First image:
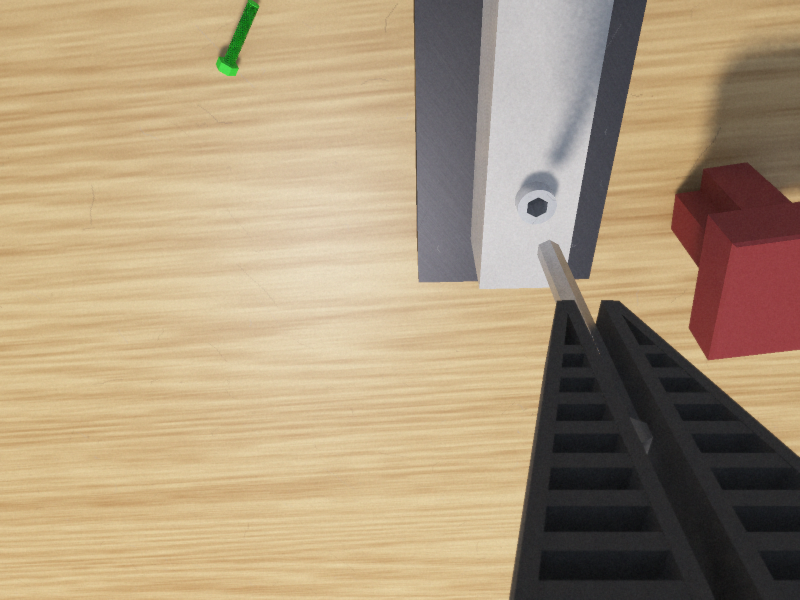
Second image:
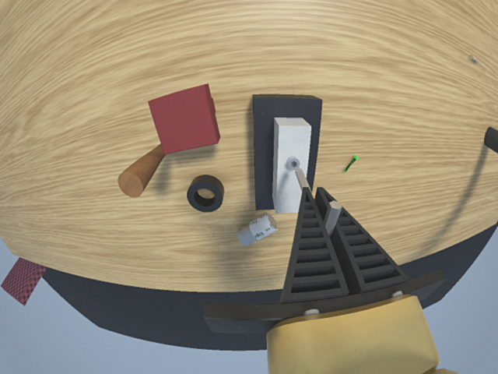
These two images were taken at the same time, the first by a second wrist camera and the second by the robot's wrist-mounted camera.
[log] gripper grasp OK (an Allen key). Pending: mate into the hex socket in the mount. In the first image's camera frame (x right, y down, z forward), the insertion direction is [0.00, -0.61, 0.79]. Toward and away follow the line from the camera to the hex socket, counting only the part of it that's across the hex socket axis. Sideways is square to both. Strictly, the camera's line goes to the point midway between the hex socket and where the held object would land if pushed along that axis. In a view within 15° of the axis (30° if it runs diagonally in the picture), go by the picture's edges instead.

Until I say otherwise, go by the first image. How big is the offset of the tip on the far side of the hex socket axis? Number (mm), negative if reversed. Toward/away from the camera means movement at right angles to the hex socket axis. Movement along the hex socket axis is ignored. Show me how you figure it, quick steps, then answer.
The first image: tip at (547, 249), hex socket at (537, 207)
The second image: tip at (298, 170), hex socket at (293, 164)
Let g be the gap along the axis, d the offset away from the first image's camera, and s the offset to the right in the first image
s ≈ -1.2 mm
In the first image it looks 10.6 mm out along the axis: 0.52 g + 0.85 d + 0.01 s = 10.6
In the second image it looks 5.5 mm out along the axis: 0.47 g - 0.88 d - 0.04 s = 5.5
Solving: g = 16.3 mm, d = 2.5 mm
Answer: 2.5
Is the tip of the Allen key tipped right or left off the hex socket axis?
left
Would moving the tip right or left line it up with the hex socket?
right
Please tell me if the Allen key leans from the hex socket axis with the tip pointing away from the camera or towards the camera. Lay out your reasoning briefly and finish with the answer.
If it were straight, the Allen key would be seen about 35° from end-on
It's seen about 31° from end-on
Its rear end leans 35 - 31 = 4° towards the camera, so its tip points away from the camera
Answer: away
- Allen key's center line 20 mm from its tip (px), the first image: (565, 292)
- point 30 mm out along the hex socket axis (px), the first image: (561, 271)
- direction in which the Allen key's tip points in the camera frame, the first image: [0.01, -0.55, 0.84]
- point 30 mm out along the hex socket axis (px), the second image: (302, 183)
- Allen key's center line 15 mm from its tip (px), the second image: (303, 182)
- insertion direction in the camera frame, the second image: [0.00, -0.52, 0.85]
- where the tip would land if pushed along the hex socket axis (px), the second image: (294, 161)
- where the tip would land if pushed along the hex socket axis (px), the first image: (535, 216)
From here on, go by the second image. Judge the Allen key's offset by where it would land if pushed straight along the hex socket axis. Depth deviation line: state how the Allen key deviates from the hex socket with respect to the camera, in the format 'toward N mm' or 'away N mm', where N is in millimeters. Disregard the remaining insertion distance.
toward 2.4 mm
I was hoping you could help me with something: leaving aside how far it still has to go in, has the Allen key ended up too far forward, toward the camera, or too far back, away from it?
forward
